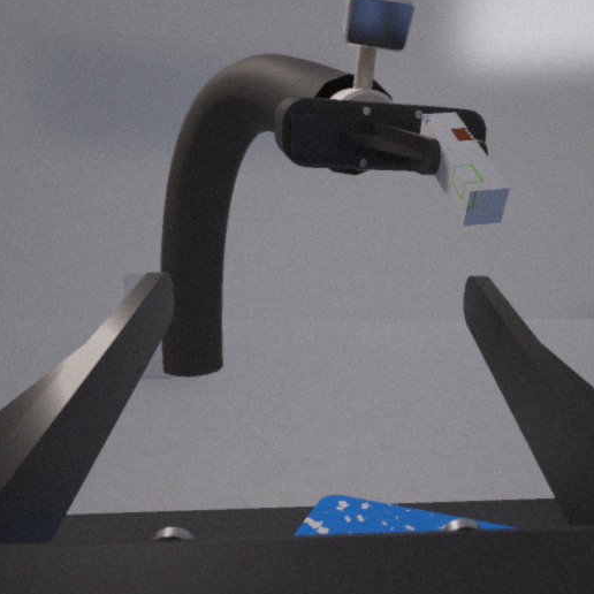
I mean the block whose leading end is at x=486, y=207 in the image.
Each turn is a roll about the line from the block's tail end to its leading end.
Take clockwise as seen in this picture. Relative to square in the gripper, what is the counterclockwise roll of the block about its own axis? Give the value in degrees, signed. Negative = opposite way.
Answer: +7
